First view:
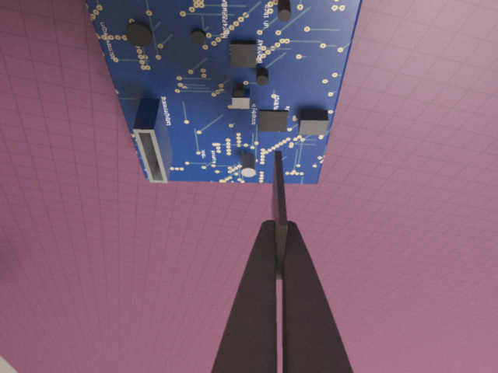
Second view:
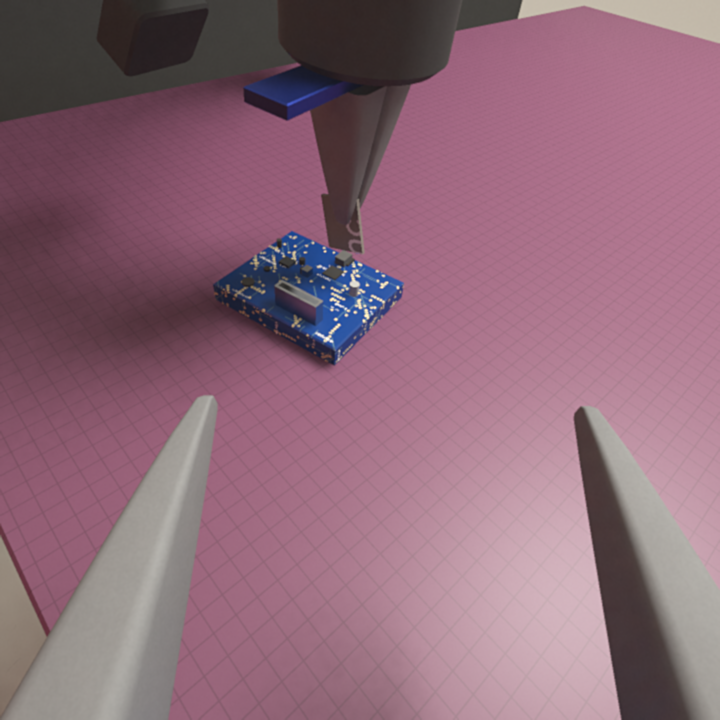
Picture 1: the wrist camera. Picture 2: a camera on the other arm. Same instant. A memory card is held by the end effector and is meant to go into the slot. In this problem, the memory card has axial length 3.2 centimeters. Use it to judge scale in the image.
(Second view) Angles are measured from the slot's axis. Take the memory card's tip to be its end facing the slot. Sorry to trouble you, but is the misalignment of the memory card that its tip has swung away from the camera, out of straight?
No

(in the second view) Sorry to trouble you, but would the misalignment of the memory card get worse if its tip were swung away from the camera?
No

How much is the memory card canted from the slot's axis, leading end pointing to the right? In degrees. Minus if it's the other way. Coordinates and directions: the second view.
+10

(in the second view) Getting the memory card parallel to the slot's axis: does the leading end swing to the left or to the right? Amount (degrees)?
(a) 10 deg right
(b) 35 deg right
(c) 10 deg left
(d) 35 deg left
c

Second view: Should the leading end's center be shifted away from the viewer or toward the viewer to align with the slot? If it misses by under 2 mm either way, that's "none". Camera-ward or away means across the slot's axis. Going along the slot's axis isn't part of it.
toward

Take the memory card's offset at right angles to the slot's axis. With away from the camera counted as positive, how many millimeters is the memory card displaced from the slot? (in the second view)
33.2 mm
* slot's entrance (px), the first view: (151,158)
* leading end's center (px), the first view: (276,179)
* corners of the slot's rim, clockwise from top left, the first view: (138,132), (150,132), (163,180), (153,180)
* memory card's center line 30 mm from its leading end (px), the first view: (280,249)
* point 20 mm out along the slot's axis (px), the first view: (141,208)
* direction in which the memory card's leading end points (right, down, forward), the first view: [0.01, -0.67, 0.74]
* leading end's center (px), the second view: (346,250)
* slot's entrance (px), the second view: (298,293)
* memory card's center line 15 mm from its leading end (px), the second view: (343,226)
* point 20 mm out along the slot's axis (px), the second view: (297,263)
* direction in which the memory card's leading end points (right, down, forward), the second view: [0.10, 0.77, 0.63]
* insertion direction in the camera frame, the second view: [-0.08, 0.68, 0.73]
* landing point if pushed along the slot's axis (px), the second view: (345,258)
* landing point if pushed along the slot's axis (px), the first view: (275,165)
